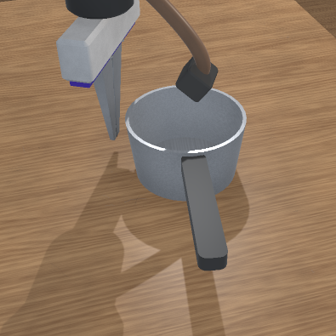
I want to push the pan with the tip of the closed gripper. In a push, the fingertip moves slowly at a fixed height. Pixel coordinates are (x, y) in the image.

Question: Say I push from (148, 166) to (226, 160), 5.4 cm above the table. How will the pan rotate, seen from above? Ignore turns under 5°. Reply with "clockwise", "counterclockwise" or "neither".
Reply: counterclockwise
